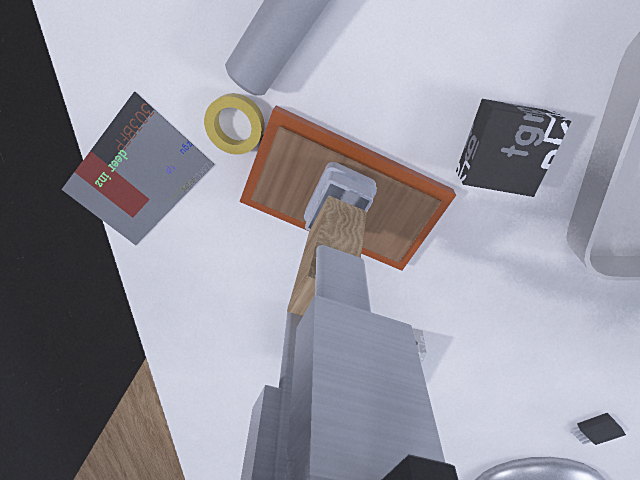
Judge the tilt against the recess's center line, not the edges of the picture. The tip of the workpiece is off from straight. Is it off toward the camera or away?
toward
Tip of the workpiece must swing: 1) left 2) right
1
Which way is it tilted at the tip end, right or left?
right
